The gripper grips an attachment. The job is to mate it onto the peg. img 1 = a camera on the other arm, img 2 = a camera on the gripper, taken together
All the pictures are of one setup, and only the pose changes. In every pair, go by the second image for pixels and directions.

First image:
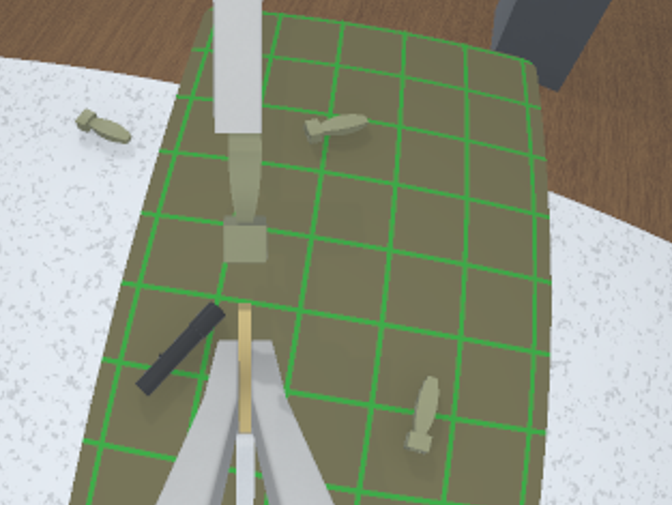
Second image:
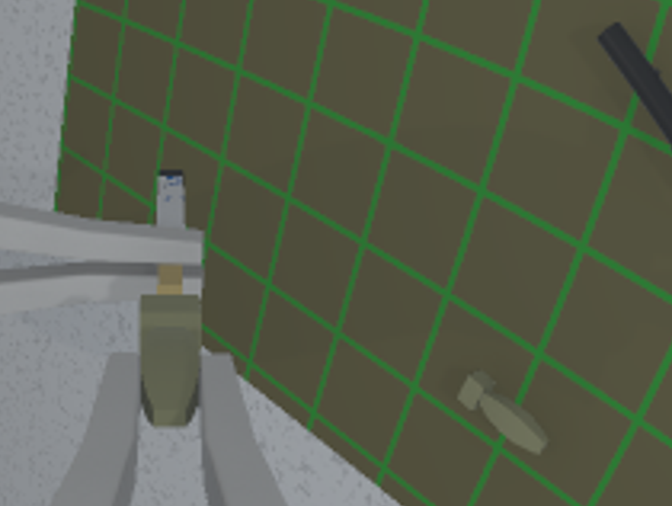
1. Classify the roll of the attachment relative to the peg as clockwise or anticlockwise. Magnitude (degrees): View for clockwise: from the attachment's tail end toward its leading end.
0°

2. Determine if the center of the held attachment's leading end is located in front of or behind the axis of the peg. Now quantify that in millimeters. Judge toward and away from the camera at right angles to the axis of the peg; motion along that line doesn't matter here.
0 mm

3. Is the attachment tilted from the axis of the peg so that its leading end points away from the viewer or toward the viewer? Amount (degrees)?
0°

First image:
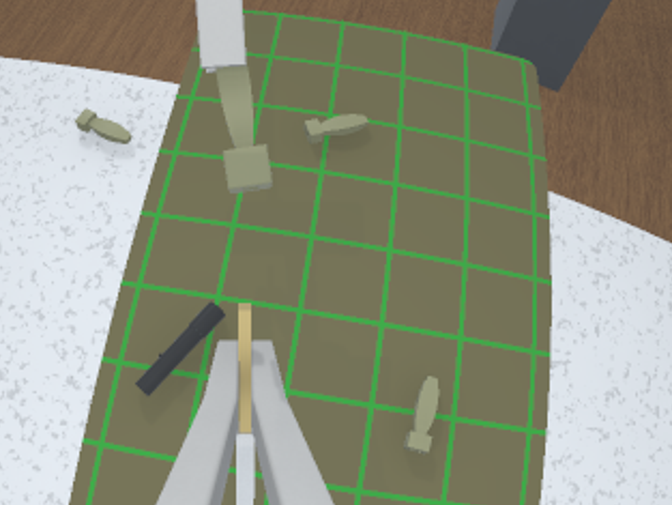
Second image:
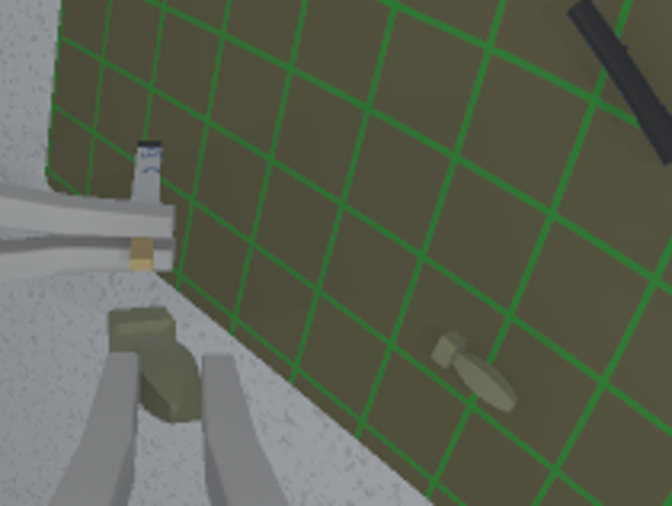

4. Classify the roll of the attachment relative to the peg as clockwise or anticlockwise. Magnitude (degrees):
0°

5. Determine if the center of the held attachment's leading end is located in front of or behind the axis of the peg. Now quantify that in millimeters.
1 mm behind

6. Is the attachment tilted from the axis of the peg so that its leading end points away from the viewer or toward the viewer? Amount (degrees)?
10° away
